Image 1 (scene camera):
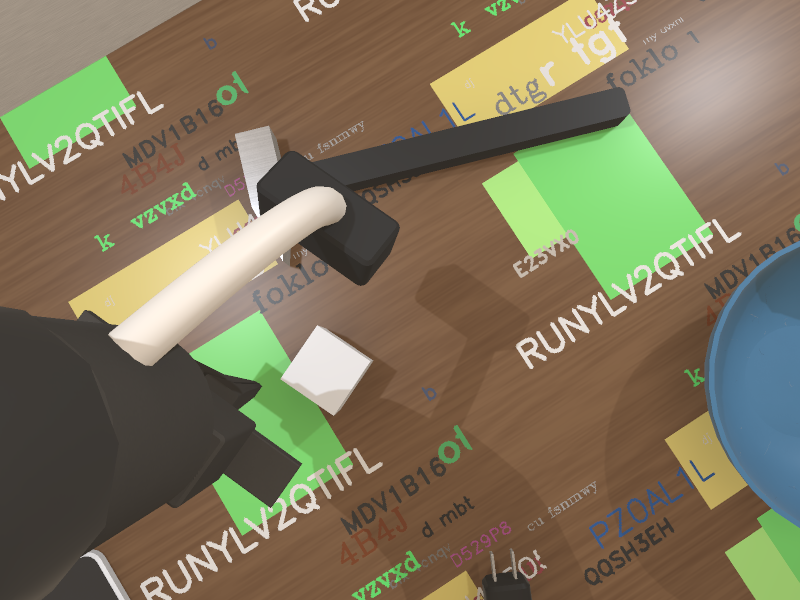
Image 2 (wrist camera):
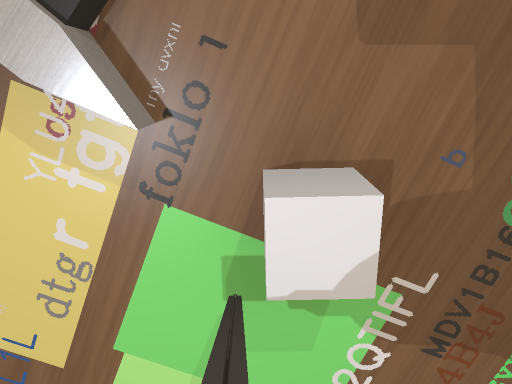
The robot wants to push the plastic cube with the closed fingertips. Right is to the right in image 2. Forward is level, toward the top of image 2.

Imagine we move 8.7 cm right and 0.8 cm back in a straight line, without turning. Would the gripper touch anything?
No.
